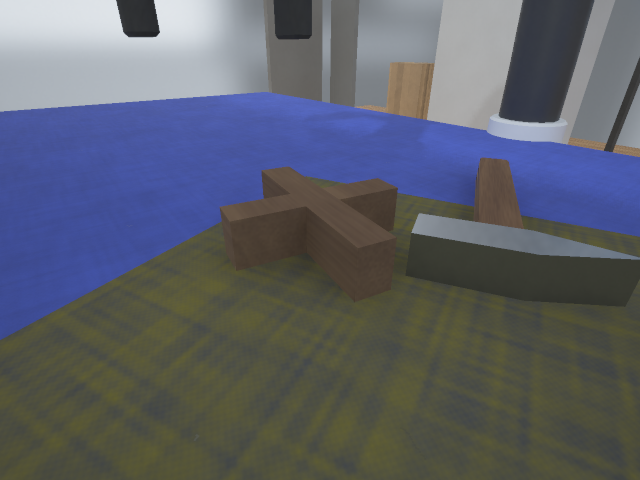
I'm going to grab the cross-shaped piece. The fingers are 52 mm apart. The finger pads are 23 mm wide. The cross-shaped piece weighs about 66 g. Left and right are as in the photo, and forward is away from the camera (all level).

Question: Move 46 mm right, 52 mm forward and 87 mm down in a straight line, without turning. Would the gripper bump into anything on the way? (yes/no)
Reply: yes
